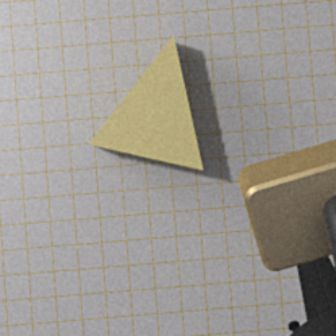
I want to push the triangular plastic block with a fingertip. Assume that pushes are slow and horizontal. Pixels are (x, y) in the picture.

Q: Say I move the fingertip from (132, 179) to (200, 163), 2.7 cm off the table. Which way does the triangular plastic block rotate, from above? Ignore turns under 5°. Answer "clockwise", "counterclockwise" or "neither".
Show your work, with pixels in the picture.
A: In the picture, it goes mostly right.
The center of mass is at (156, 118).
The push's line passes below the center of mass.
Pushing right, below the center of mass, turns it counterclockwise.
Answer: counterclockwise
